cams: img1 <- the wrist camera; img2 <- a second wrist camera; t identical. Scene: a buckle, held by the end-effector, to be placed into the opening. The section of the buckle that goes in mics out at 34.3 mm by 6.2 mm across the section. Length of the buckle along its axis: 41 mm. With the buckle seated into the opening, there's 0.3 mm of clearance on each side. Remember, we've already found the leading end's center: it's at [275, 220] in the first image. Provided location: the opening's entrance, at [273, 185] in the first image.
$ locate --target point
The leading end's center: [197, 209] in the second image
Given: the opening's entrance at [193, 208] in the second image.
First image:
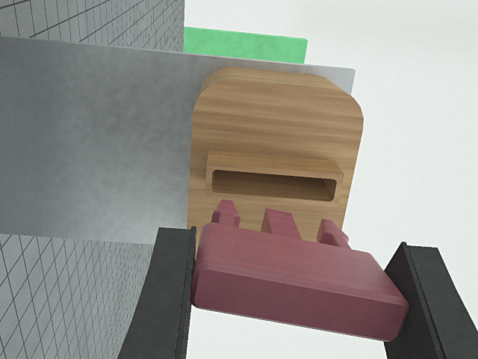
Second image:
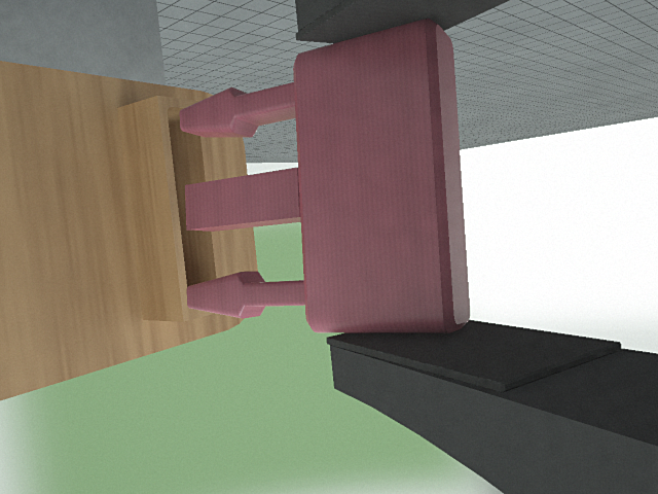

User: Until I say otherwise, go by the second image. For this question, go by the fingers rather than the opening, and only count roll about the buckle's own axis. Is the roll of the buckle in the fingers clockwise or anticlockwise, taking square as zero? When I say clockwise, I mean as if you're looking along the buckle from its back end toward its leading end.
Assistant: clockwise

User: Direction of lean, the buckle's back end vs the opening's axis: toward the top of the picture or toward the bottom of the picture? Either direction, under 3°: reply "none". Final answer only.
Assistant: none

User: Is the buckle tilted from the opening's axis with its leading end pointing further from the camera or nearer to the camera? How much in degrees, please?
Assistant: nearer, 7°

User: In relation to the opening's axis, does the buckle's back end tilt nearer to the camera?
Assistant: no

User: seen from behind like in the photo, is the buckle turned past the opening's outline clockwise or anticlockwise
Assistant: clockwise

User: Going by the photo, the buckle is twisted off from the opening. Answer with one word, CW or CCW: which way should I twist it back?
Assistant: CCW

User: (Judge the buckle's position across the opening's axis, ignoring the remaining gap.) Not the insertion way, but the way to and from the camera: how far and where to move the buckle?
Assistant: 7 mm farther from the camera

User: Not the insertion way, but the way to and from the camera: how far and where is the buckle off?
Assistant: 7 mm too close to the camera
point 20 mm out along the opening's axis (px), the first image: [282, 219]
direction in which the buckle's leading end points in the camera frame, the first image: [-0.02, -0.26, 0.97]
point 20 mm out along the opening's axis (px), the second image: [280, 197]
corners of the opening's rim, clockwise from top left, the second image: [166, 106], [197, 109], [219, 303], [189, 310]
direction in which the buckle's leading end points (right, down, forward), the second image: [-0.88, 0.07, 0.48]
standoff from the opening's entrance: 8 mm
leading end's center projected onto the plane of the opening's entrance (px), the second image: [163, 213]
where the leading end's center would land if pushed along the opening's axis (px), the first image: [272, 207]
